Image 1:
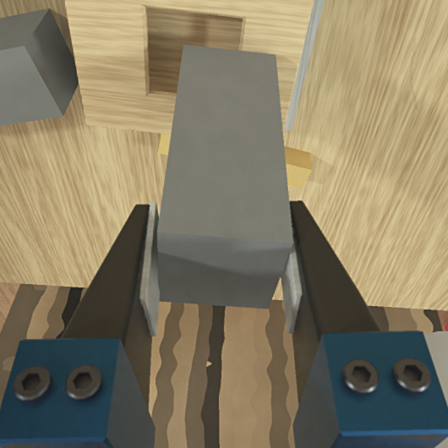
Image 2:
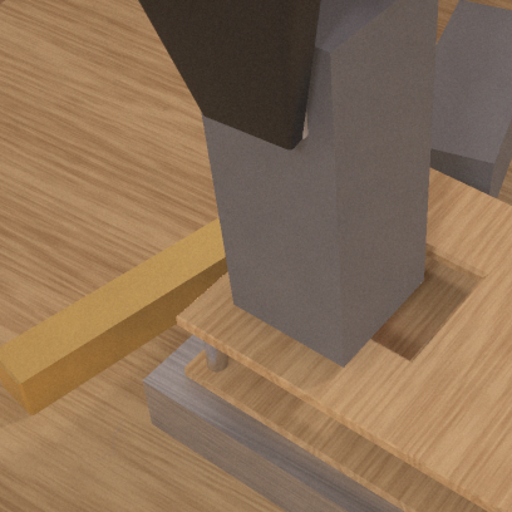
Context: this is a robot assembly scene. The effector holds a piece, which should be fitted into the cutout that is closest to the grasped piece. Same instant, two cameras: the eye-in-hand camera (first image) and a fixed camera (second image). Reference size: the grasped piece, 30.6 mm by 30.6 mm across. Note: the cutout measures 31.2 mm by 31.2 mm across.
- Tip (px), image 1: (225, 90)
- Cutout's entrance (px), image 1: (192, 60)
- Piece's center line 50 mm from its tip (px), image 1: (221, 191)
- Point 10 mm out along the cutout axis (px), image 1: (189, 75)
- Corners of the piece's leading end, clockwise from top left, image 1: (183, 44), (275, 54), (260, 128), (180, 121)
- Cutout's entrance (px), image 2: (390, 284)
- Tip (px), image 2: (329, 292)
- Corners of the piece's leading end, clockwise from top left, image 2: (233, 304), (317, 225), (424, 280), (343, 367)
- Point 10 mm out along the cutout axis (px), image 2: (393, 253)
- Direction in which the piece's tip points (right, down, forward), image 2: [-0.01, 0.66, 0.75]
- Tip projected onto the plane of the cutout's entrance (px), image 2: (329, 299)
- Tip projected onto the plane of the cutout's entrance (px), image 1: (225, 86)
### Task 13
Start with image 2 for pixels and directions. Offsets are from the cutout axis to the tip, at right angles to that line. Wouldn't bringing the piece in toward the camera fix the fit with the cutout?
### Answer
No
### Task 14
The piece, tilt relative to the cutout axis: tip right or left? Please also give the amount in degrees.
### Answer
Right, 2°
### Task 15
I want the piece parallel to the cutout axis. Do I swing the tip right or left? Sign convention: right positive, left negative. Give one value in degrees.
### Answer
-2
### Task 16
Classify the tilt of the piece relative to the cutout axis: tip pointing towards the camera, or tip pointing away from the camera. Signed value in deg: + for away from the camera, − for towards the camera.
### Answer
+1
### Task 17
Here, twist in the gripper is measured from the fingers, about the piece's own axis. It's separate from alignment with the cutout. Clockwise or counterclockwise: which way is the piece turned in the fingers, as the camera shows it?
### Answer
clockwise
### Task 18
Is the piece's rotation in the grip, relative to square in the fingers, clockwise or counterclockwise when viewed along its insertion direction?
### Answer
Clockwise
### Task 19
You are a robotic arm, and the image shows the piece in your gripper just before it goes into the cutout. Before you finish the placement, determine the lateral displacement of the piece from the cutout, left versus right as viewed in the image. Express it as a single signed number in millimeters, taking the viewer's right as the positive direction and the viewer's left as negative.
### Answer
-13.8 mm
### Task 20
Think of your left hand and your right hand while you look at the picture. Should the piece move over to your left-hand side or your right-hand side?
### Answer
It should move over to the right-hand side.
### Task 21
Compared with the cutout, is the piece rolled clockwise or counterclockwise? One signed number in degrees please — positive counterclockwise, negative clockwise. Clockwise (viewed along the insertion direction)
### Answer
-1
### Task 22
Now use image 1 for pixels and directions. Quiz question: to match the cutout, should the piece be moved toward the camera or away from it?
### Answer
Toward it
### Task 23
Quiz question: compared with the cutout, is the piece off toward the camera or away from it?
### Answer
Away from it
